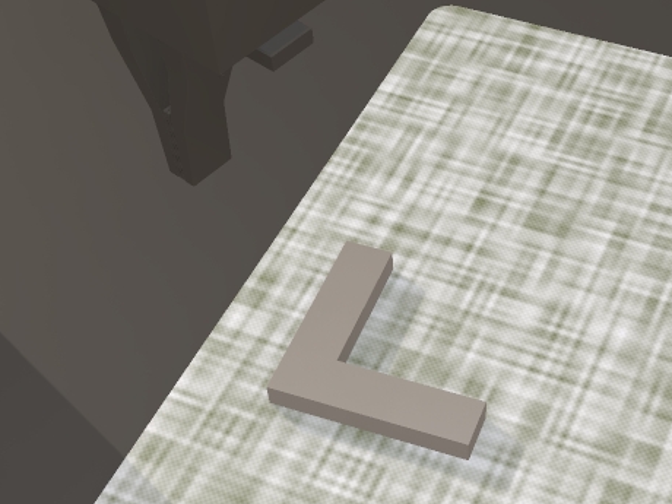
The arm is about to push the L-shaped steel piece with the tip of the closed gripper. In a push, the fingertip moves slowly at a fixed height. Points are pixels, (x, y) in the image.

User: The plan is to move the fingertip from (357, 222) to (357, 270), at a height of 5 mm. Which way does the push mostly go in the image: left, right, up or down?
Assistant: down

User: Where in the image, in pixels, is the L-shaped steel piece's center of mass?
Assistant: (361, 360)

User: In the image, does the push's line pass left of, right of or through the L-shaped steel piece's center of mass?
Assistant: Through it

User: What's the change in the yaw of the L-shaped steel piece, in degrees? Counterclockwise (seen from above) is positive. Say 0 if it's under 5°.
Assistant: 0
